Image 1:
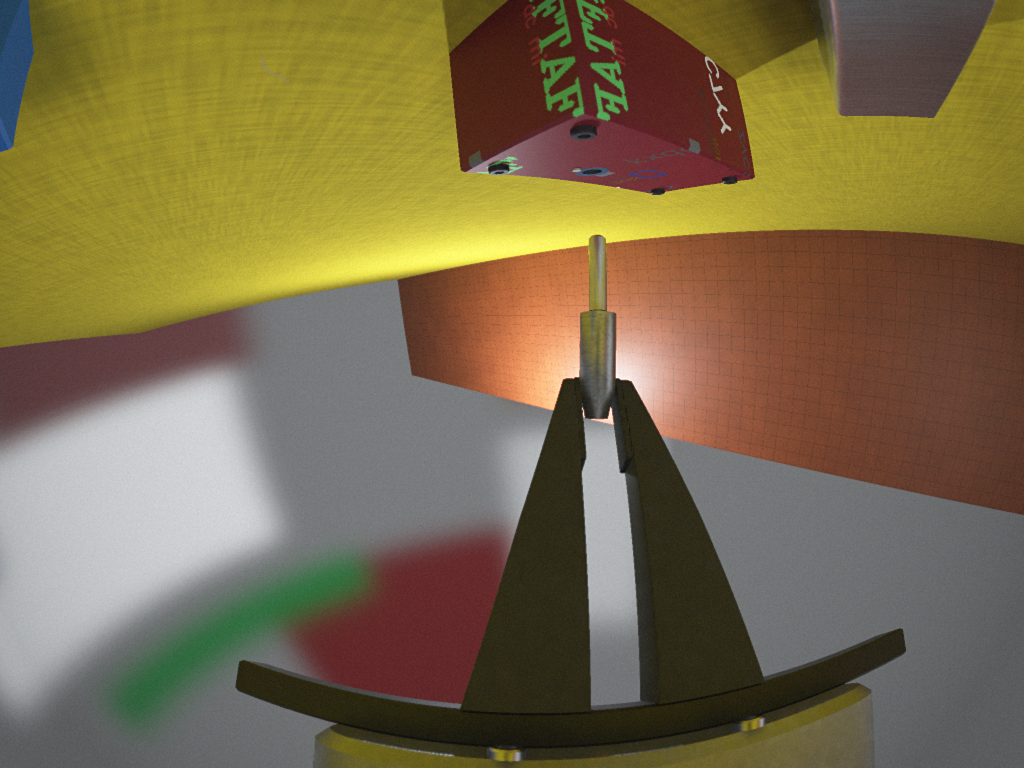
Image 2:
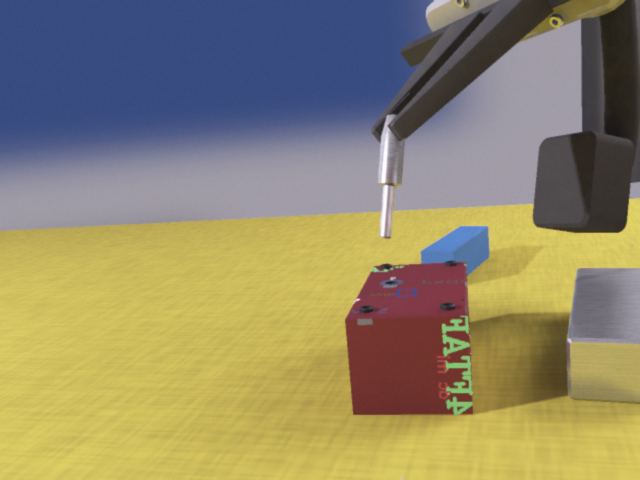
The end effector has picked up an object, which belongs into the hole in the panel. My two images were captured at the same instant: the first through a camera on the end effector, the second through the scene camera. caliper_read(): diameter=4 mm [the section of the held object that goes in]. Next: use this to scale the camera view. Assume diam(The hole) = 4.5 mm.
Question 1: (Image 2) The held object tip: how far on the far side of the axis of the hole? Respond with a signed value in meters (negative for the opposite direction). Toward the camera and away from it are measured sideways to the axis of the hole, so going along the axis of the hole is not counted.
-0.0002
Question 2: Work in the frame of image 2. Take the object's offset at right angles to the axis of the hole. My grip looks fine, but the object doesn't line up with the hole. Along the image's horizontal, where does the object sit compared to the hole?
To the left of it.
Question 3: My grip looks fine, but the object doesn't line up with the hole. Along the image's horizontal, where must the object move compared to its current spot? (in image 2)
To the right of it.
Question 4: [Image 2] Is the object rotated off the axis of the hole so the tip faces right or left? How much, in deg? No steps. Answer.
Left, 9 degrees
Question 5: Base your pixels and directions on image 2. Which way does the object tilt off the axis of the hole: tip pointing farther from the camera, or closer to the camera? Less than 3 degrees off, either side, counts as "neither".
Closer
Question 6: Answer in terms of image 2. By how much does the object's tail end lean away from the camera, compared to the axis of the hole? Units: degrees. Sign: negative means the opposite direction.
14
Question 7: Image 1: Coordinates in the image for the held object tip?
[597, 236]
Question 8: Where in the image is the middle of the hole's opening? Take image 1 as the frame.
[592, 171]
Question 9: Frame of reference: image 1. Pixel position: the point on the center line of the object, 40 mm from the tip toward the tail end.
[596, 414]
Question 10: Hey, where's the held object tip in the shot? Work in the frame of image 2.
[385, 238]
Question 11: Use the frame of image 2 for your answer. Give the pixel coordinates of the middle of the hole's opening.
[391, 282]
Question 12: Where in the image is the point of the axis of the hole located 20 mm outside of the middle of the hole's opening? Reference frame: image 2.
[387, 223]
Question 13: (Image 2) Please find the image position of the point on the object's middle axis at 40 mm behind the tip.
[394, 119]
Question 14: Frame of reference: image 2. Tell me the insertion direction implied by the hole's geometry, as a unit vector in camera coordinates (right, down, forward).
[0.09, 0.98, 0.18]
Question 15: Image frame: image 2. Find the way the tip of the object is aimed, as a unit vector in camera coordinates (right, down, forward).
[-0.08, 1.00, -0.04]
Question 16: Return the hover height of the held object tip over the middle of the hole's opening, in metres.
0.0152 m
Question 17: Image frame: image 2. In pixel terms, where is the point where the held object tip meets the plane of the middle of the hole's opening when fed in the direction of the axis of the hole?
[388, 283]
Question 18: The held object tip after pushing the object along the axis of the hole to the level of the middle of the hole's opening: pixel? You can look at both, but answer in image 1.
[589, 172]
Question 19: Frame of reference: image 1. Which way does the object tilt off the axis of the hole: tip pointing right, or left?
Right
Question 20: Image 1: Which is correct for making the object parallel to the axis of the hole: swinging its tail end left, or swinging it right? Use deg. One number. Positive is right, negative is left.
4
